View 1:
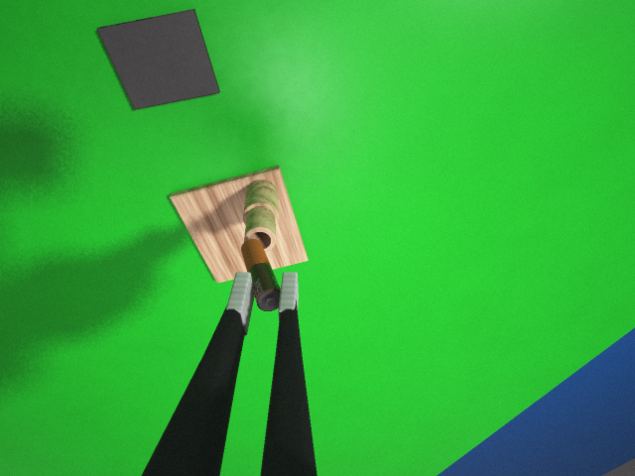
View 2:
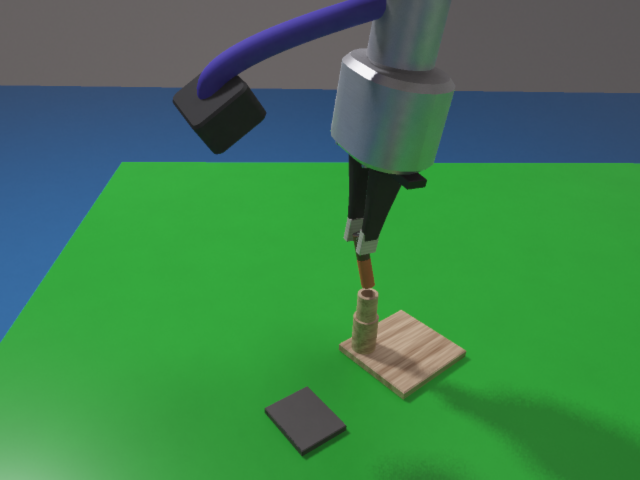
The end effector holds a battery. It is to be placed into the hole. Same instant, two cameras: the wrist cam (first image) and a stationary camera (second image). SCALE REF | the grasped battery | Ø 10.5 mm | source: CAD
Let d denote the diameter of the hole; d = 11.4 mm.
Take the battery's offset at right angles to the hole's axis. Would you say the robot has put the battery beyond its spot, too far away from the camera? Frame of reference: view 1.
No
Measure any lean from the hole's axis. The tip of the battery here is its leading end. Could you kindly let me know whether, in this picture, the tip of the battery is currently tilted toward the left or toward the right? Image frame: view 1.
The tip is tilted toward the left.
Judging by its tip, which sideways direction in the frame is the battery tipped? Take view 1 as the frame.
Left
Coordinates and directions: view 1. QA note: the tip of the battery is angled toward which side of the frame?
Left
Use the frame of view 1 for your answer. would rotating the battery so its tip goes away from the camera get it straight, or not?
no
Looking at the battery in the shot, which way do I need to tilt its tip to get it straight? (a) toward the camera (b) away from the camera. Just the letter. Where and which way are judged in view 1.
a
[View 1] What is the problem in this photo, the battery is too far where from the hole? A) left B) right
A
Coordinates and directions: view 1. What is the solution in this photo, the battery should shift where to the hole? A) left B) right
B
